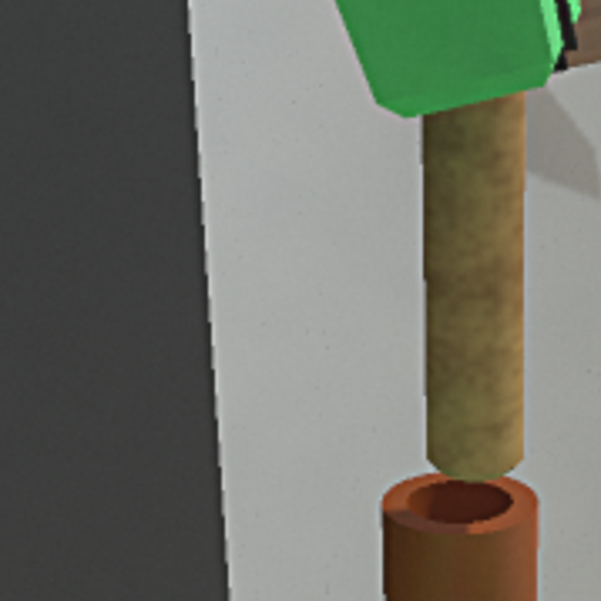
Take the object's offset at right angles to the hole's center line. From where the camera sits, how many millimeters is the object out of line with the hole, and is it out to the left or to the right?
1.0 mm, to the right
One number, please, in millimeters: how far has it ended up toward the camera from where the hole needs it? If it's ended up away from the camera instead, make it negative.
+2.4 mm
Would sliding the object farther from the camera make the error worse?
No
